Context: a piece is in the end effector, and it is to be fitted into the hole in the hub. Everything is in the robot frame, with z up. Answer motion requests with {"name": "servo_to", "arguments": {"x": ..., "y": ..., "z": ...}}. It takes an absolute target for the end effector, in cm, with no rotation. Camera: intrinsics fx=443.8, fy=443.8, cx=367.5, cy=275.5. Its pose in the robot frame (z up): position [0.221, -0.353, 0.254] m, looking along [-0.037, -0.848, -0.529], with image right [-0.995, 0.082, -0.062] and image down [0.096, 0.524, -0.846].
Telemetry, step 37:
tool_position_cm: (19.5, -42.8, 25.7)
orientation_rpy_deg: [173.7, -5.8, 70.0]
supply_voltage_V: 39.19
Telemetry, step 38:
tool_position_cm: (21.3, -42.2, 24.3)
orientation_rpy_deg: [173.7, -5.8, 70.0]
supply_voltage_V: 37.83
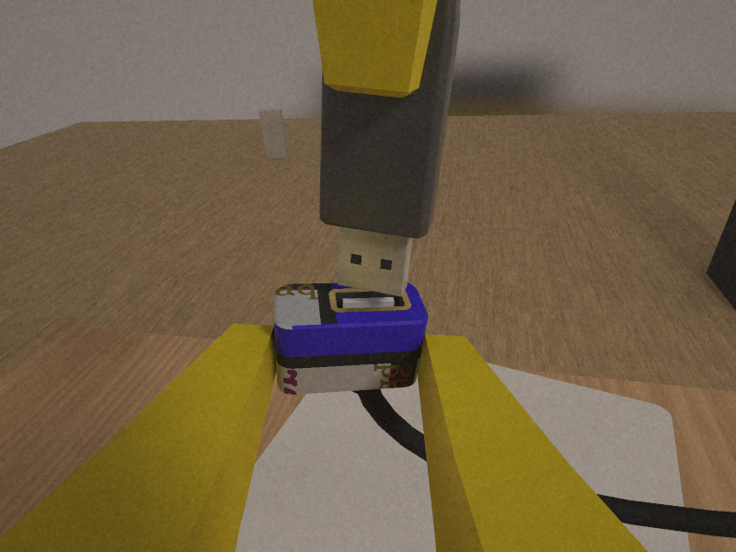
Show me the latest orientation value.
[173.7, -5.8, 70.0]

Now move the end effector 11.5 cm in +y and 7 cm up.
{"name": "servo_to", "arguments": {"x": 21.3, "y": -30.7, "z": 31.3}}
